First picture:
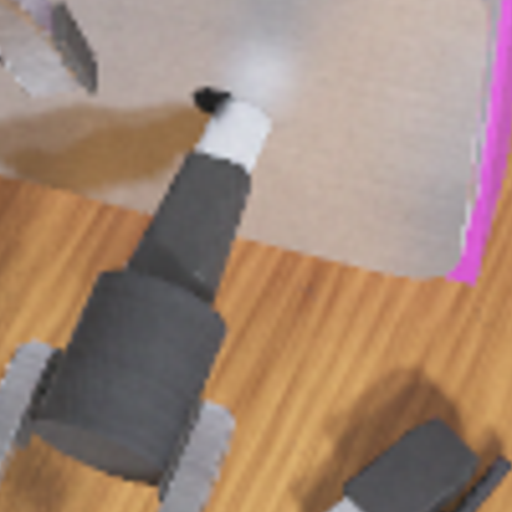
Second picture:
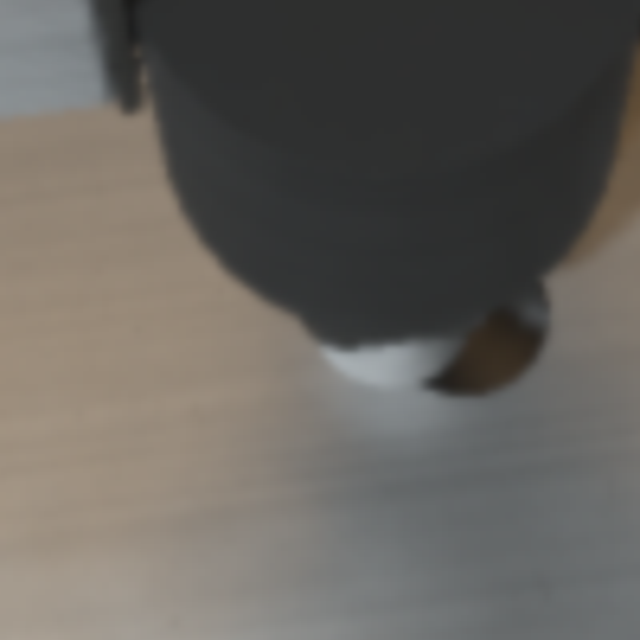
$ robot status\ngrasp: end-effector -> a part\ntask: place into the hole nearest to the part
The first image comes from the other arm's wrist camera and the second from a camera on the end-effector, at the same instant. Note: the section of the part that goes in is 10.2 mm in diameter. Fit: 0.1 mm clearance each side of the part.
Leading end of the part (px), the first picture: [243, 115]
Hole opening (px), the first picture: [220, 105]
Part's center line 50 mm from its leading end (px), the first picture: [136, 365]
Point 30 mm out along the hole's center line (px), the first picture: [164, 251]
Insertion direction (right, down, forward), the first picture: [0.27, -0.81, 0.52]
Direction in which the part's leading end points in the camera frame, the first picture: [0.32, -0.80, 0.51]
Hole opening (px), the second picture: [465, 314]
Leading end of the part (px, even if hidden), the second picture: [390, 308]
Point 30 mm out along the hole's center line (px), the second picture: [447, 178]
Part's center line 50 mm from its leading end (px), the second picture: [388, 38]
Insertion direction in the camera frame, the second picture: [0.08, 0.29, 0.95]
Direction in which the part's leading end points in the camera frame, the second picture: [0.03, 0.31, 0.95]
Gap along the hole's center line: 0.4 mm
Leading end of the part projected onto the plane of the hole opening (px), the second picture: [391, 309]
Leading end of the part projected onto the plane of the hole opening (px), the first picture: [244, 113]

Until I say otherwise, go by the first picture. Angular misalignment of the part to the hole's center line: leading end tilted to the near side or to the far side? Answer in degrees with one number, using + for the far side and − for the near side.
-1

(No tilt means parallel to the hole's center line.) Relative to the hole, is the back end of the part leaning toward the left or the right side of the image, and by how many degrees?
Toward the left side, 3 degrees

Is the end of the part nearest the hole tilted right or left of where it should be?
right

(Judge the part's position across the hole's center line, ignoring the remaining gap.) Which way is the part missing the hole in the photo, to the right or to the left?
It's missing it to the right.
